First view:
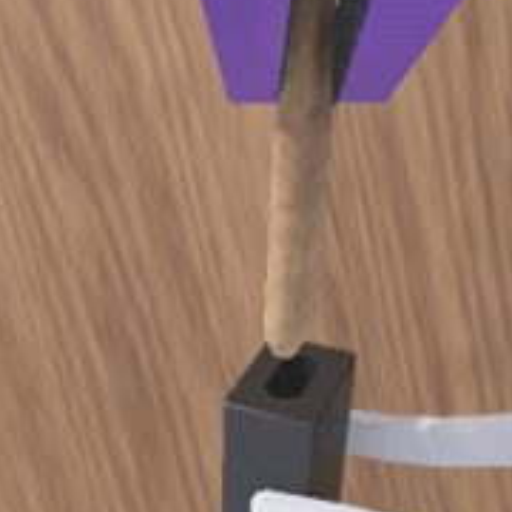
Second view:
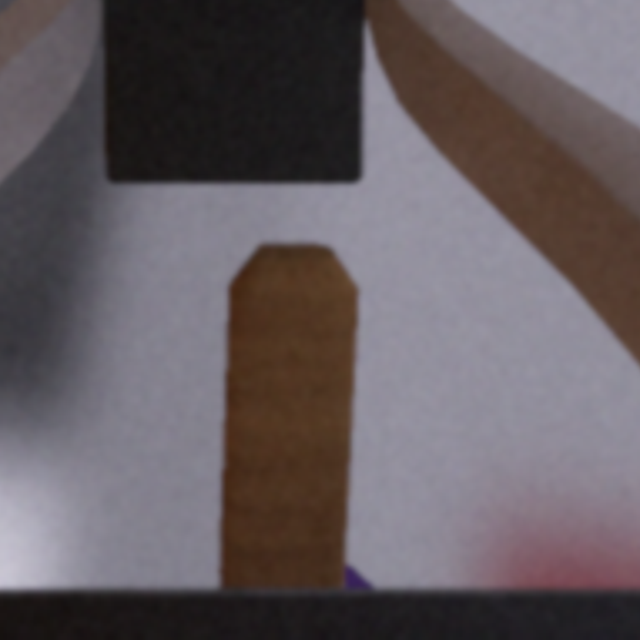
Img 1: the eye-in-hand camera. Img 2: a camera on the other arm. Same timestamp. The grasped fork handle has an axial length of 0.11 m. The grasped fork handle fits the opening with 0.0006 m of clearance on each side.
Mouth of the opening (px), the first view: [292, 376]
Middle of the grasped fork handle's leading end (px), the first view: [289, 345]
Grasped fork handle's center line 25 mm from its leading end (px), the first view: [299, 201]
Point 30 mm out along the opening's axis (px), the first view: [302, 217]
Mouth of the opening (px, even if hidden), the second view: [233, 150]
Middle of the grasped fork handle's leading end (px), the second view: [295, 251]
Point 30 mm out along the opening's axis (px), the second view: [233, 425]
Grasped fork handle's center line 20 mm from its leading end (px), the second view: [287, 433]
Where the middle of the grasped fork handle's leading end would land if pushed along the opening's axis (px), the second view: [296, 154]
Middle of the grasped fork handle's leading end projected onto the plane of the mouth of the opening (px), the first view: [285, 396]

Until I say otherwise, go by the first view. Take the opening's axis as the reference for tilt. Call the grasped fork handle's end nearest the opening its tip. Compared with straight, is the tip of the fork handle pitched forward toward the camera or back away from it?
The tip is pitched forward toward the camera.

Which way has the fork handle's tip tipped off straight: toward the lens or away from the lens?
Toward the lens, by 2°.

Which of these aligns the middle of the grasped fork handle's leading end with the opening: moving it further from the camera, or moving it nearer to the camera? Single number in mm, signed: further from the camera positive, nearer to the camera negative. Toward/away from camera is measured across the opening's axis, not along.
6

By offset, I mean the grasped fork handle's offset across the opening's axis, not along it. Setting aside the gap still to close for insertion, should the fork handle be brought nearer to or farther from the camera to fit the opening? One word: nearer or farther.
farther

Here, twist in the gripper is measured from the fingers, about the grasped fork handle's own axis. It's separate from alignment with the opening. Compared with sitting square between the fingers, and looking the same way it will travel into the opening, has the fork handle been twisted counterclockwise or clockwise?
clockwise

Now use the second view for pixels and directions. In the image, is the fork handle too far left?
No

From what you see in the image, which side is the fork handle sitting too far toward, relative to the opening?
The right
